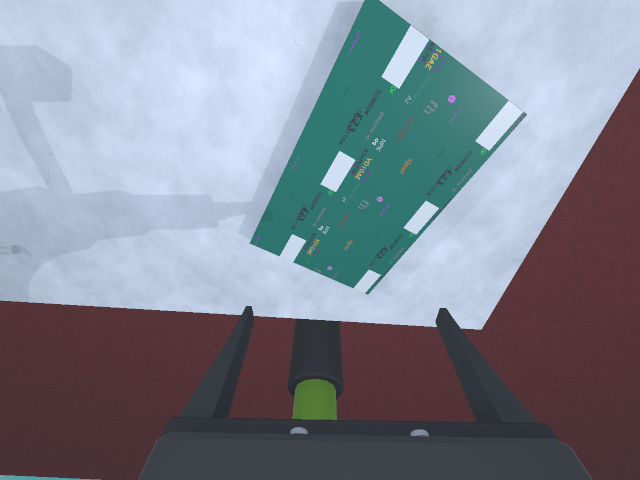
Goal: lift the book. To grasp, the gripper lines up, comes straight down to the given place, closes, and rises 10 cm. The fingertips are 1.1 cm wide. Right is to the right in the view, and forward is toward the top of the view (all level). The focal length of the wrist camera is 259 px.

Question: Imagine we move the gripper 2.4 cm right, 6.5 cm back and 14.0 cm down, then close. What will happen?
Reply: A finger hits the book on the way in.
